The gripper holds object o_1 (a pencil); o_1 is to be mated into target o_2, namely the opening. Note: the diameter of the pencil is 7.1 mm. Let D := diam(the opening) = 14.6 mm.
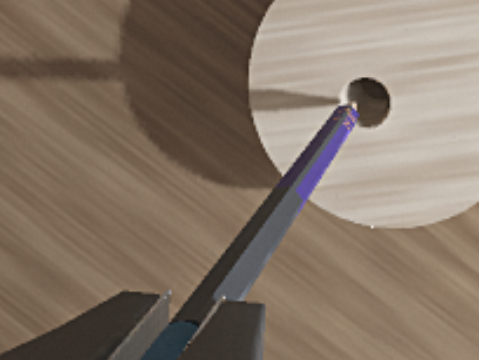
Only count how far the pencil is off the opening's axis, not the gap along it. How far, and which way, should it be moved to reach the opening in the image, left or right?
2.6 mm right
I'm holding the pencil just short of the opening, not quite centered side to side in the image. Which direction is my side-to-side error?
Leftward.
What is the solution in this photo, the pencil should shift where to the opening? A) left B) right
B
